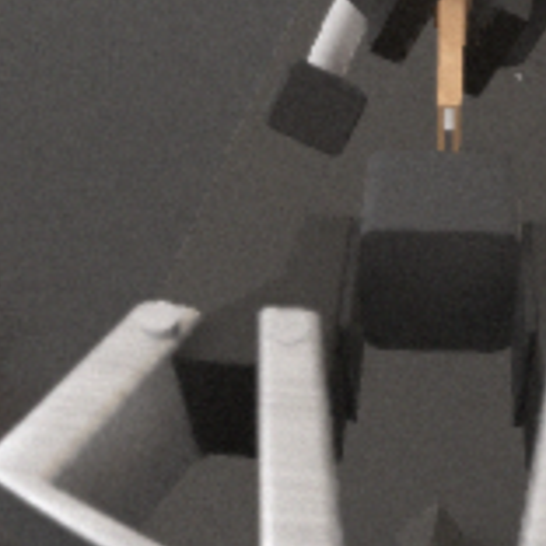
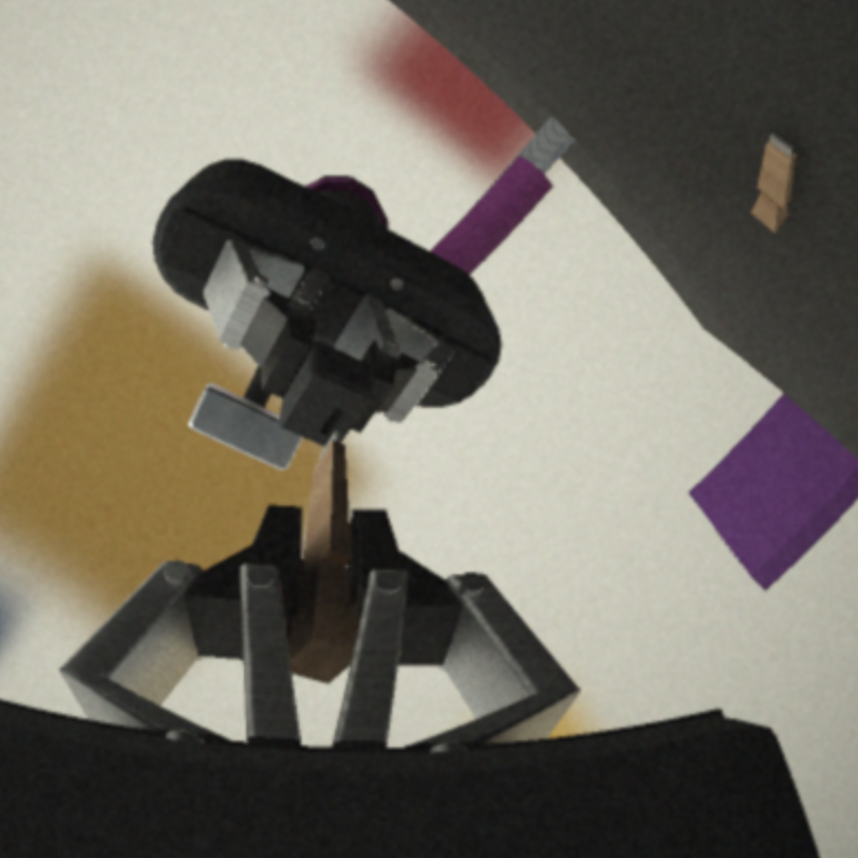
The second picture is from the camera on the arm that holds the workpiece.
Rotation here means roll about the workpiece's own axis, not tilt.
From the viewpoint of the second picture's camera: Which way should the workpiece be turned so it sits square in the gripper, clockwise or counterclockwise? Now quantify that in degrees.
26° counterclockwise

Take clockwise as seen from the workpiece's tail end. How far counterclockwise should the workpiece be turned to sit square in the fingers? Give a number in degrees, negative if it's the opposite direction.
+26

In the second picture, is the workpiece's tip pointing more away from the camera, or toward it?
Away

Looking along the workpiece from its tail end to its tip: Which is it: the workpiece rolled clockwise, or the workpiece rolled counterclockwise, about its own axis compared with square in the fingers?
Clockwise
